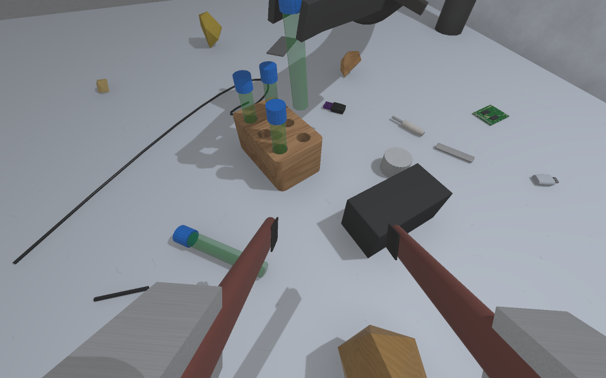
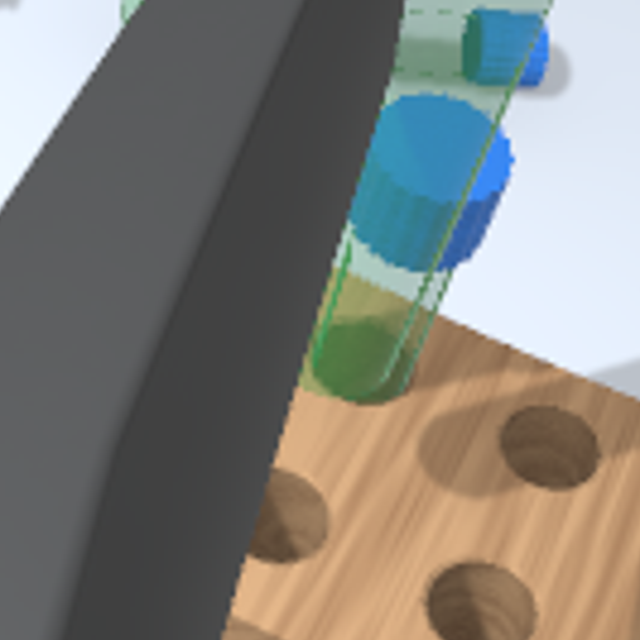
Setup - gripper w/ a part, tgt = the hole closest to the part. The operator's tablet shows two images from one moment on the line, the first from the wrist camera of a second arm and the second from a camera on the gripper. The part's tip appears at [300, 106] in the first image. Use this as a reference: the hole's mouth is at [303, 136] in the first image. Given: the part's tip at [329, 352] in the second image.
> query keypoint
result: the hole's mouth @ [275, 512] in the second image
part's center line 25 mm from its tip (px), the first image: [298, 80]
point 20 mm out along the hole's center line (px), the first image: [303, 121]
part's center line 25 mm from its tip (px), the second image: [381, 218]
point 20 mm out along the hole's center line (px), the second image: [296, 447]
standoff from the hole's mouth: 38.8 mm
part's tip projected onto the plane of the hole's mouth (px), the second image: [282, 492]
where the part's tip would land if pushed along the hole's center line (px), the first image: [300, 138]

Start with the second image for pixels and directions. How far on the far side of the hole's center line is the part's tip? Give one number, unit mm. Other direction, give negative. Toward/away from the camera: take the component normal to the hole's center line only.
3.3

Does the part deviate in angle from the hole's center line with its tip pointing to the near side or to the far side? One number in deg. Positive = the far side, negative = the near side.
-3.9

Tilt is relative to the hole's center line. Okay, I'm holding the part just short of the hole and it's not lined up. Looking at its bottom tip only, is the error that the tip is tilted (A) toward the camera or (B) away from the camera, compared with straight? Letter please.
A

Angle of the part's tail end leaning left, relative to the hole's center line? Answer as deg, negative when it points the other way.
-1.5
